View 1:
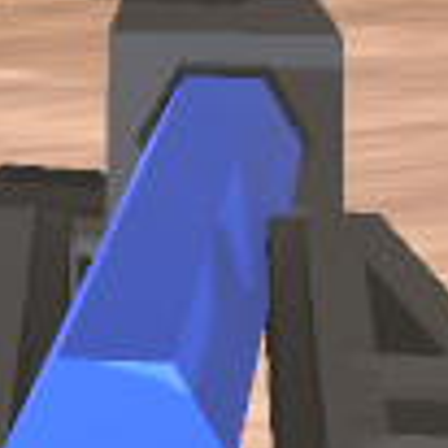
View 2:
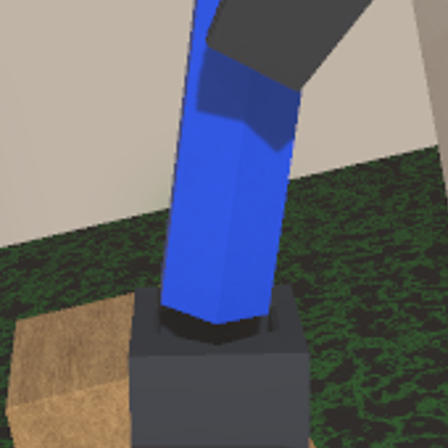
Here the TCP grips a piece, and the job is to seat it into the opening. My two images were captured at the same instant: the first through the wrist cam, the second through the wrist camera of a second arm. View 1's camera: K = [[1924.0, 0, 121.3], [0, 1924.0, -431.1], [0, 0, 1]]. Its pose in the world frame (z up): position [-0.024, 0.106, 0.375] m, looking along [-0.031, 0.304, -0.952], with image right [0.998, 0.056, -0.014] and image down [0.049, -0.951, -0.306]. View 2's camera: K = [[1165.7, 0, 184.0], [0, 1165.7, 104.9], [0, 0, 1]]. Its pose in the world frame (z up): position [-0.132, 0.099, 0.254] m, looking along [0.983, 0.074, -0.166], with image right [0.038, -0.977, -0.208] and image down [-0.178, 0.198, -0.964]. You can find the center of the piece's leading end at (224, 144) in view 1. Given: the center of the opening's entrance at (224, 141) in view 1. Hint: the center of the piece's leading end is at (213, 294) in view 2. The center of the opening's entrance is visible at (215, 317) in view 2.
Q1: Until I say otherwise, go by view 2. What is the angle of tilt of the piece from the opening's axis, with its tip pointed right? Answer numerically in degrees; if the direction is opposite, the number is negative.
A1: -8
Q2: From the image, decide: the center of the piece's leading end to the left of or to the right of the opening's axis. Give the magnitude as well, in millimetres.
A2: 0.2 mm left
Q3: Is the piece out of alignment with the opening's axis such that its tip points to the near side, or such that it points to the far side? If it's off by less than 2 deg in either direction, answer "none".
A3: far side
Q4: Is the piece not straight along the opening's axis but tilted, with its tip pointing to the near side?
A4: no
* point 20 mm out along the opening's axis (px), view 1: (228, 190)
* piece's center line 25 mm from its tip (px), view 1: (185, 259)
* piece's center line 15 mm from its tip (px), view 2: (232, 157)
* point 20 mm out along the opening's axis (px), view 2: (212, 126)
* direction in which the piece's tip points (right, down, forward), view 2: [-0.11, 0.95, 0.30]
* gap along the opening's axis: 2.5 mm
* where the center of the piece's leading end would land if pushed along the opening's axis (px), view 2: (213, 317)
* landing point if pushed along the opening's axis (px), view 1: (224, 139)
